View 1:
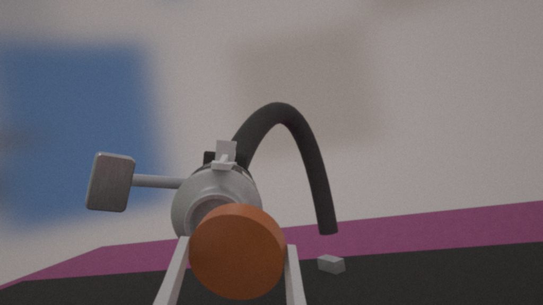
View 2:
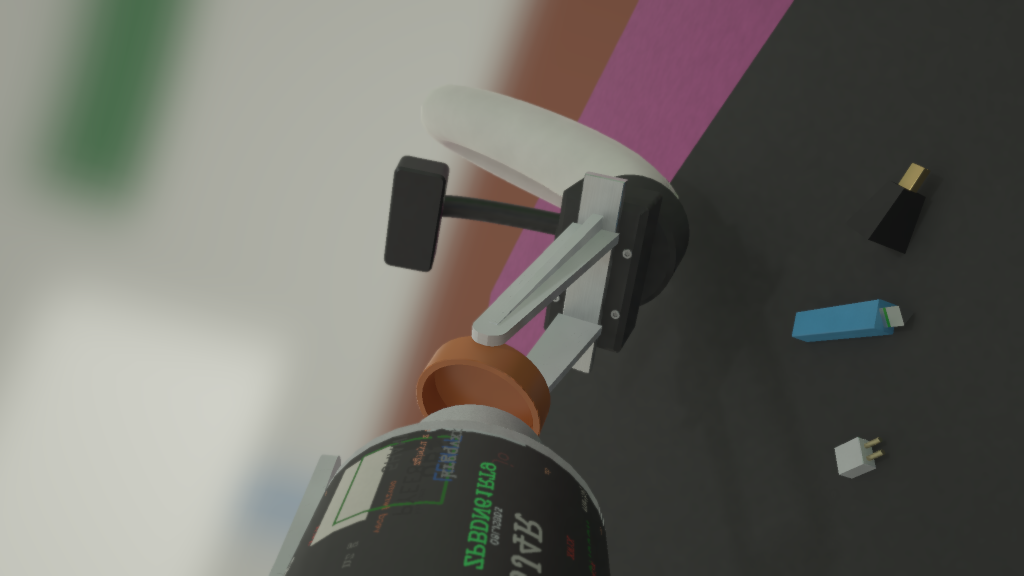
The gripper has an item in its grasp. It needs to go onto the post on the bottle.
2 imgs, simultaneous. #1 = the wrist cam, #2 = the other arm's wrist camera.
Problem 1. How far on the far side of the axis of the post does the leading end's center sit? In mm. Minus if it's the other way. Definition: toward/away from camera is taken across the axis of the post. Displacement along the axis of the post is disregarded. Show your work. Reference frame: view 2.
View 2: leading end at x=476, y=411, post at x=475, y=466
View 1: leading end at x=240, y=244, post at x=215, y=223
Let g be the gap along the axis, d the offset away from view 2's camera, and s the offset to the right in view 2
s ≈ -2.8 mm
In view 2 it looks 17.7 mm out along the axis: 0.62 g - 0.78 d - 0.01 s = 17.7
In view 1 it looks 14.4 mm across the axis (right is positive): 0.98 d + 0.18 s = 14.4
Solving: g = 47.6 mm, d = 15.2 mm
Answer: +15.2
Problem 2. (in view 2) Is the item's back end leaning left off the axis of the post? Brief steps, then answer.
Leading end at x=476, y=411
10 mm back along its center line: x=486, y=392
If it were straight, that would be at x=479, y=395
The difference has a component of 6.4 px right
At about 2.84 px/mm, that's 6.4 / 2.84 = 2.3 mm
Its back end leans asin(2.3 / 10) = 13° that way, so its leading end points left
Answer: no
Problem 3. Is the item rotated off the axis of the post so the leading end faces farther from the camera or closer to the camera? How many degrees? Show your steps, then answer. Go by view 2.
Leading end at x=476, y=411
10 mm back along its center line: x=486, y=392
If it were straight, that would be at x=479, y=395
The difference has a component of 5.7 px closer to the camera
At about 2.43 px/mm, that's 5.7 / 2.43 = 2.3 mm
Its back end leans asin(2.3 / 10) = 13° that way, so its leading end points farther from the camera
Answer: 13° farther
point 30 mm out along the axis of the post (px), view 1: x=212, y=238
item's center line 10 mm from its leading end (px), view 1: x=235, y=255
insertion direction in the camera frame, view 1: [-0.11, -0.07, 0.99]
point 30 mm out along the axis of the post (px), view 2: x=486, y=403
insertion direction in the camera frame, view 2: [-0.06, 0.38, -0.92]
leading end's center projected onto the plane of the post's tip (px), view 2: x=456, y=508
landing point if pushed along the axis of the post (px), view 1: x=239, y=219
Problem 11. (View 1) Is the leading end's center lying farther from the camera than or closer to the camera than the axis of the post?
closer
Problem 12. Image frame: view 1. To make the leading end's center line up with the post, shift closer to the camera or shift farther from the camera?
farther
